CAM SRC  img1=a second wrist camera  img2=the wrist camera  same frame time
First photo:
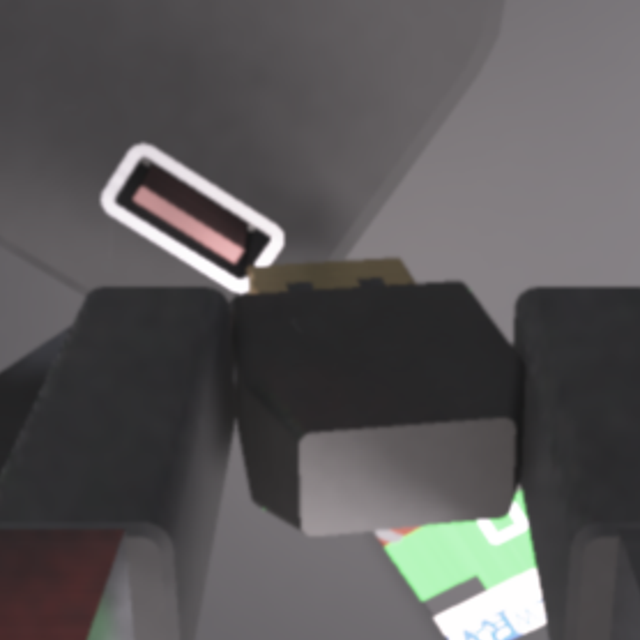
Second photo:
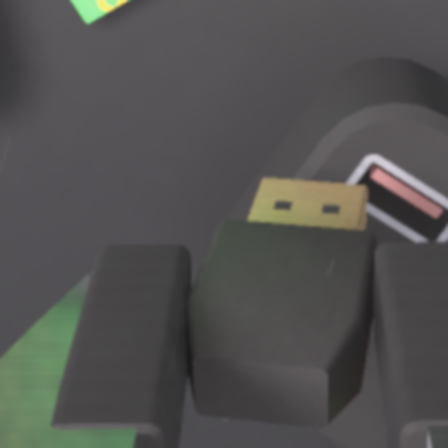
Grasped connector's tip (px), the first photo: (325,288)
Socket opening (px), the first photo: (193,219)
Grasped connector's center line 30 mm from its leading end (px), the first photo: (399,457)
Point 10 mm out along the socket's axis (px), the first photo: (177,265)
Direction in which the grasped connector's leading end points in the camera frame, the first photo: [-0.17, -0.35, 0.92]
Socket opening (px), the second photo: (403,202)
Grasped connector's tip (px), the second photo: (314,198)
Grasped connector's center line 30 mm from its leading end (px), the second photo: (265,373)
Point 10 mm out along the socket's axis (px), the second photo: (411,246)
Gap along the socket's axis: 6 mm
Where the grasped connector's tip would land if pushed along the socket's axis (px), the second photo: (313,175)
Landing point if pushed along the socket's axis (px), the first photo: (326,261)
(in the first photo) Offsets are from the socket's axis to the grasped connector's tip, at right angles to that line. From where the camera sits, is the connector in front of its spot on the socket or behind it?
behind
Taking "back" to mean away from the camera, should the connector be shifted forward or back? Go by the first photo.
forward
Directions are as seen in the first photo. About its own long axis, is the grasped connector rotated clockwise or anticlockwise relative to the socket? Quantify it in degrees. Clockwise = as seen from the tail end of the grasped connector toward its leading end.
Anticlockwise, 34.5°
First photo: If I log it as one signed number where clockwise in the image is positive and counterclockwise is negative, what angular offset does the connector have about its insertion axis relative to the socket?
-34.5°
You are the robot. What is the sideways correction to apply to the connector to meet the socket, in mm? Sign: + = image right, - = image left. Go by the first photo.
-11 mm
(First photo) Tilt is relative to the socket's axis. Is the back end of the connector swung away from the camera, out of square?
No
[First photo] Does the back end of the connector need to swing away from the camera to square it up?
Yes
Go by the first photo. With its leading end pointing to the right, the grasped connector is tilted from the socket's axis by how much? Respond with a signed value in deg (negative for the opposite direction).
-8.6
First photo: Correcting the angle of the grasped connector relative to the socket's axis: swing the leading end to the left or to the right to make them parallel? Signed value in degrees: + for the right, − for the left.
8.6
